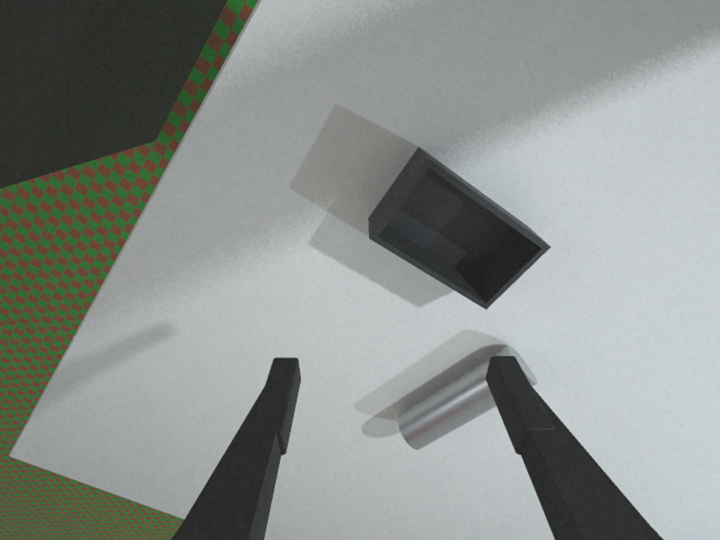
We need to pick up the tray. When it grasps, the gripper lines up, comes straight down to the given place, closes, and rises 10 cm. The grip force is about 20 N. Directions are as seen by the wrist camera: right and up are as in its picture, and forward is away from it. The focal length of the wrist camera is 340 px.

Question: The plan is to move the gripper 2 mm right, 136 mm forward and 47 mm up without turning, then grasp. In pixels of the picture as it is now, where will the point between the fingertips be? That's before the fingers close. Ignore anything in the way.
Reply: (378, 253)

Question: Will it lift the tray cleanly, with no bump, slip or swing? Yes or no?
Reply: No

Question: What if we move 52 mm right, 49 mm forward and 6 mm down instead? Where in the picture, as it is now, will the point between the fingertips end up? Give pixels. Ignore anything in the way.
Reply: (488, 352)

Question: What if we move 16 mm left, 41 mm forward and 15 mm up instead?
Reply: (350, 311)
